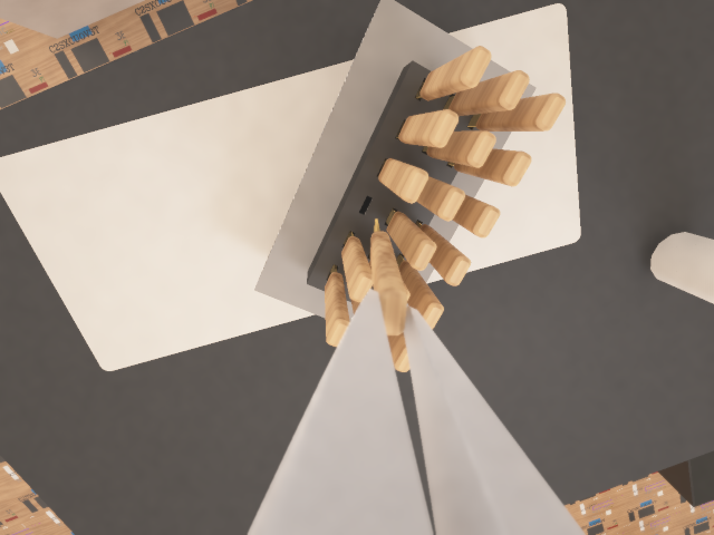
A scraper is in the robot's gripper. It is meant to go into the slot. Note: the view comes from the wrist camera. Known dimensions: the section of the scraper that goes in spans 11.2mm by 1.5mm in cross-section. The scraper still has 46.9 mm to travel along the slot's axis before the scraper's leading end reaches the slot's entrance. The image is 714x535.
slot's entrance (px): [365, 205]
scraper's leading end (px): [375, 224]
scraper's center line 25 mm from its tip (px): [377, 234]
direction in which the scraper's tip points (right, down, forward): [0.00, -0.34, 0.94]
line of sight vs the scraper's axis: 14°
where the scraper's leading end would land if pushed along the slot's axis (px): [366, 211]
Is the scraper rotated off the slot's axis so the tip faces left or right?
right
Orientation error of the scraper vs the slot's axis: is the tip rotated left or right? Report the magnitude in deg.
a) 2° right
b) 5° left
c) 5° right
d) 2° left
c
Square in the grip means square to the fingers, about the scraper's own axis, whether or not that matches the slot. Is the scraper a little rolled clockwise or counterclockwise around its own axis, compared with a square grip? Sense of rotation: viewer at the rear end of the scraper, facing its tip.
counterclockwise
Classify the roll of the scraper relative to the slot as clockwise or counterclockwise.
counterclockwise
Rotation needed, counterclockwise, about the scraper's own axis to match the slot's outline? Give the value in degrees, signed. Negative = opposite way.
-24
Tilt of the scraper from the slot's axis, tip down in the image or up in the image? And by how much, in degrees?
up, 1°
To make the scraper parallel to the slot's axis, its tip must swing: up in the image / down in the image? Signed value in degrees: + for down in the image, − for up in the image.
1
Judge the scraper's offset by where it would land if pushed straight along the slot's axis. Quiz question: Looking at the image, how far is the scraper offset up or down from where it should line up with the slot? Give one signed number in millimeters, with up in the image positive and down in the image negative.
-4.5 mm
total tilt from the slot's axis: 5°
